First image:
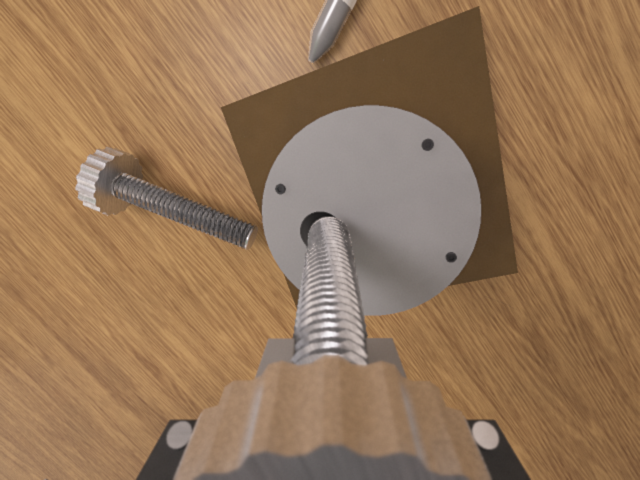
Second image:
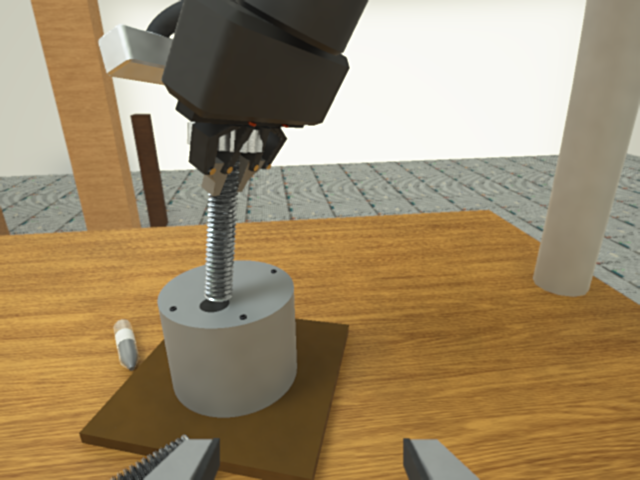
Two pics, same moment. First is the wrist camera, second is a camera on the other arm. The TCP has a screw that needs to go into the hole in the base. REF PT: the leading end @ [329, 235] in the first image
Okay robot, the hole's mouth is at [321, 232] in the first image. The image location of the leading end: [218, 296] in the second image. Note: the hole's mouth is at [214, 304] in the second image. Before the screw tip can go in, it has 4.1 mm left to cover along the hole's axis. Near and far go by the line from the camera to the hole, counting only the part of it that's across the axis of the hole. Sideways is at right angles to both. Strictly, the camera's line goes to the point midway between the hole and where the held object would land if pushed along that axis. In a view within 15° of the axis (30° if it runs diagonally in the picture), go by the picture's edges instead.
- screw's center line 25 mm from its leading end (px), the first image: [329, 259]
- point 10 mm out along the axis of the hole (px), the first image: [317, 239]
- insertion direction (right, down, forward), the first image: [0.17, -0.34, 0.92]
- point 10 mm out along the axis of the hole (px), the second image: [212, 292]
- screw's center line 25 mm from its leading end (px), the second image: [219, 263]
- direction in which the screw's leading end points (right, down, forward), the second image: [-0.11, 0.95, 0.29]
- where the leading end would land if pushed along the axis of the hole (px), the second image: [218, 301]
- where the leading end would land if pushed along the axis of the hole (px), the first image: [330, 233]
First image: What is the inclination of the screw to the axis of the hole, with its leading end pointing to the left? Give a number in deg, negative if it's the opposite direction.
9.4
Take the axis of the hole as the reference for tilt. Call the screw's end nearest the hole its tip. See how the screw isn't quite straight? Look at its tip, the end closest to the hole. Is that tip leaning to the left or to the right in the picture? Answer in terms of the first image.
Left
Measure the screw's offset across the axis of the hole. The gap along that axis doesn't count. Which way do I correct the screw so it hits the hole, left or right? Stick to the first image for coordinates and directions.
left
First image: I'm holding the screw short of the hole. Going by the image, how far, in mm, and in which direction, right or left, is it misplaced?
4.1 mm, right
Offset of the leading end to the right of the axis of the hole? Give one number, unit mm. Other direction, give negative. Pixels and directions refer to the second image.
3.3
